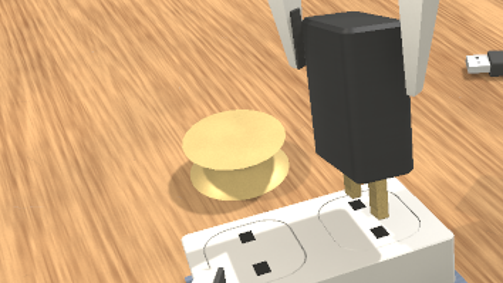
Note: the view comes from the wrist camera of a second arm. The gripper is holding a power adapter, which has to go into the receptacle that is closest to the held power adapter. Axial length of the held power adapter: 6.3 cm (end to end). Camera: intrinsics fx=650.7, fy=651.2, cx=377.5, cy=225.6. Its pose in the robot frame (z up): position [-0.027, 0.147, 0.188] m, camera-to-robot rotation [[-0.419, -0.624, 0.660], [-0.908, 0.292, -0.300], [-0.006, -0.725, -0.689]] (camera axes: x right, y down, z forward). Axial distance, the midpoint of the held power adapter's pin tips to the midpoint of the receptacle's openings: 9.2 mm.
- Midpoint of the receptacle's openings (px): (367, 217)
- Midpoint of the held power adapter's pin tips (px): (366, 205)
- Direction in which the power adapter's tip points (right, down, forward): [0.07, 0.90, 0.42]
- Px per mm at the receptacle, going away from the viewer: 1.4
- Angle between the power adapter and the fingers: 11.4°
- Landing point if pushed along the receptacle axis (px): (368, 227)
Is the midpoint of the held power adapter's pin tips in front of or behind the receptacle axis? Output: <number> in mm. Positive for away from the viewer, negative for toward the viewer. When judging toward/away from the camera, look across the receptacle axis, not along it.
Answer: -6.8
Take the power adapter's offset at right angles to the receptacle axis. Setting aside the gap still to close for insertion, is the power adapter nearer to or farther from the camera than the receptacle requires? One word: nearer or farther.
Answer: nearer
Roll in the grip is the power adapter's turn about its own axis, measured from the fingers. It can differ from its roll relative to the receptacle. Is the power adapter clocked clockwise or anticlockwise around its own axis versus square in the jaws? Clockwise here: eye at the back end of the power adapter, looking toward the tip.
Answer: Clockwise
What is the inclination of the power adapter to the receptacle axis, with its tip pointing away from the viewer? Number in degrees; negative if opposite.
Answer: -7.2
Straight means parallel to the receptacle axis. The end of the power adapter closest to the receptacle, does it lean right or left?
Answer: It leans left.
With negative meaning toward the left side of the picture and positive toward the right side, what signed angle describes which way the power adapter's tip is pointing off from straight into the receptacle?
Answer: -1.8°
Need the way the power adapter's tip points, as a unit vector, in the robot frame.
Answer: [-0.31, 0.08, -0.95]
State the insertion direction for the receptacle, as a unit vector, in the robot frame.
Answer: [-0.21, 0.00, -0.98]
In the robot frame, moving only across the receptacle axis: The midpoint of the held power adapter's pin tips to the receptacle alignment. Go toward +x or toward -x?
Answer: +x
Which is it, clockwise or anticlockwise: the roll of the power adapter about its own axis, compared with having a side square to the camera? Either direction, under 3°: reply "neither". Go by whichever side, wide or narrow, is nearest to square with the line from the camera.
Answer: Anticlockwise
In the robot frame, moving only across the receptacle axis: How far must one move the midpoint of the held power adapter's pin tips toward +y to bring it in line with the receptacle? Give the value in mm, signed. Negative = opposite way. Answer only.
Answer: -2.5
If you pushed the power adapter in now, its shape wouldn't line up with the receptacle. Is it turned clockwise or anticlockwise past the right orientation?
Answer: It's turned anticlockwise past it.
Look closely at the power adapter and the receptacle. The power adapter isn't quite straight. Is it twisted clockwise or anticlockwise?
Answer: anticlockwise
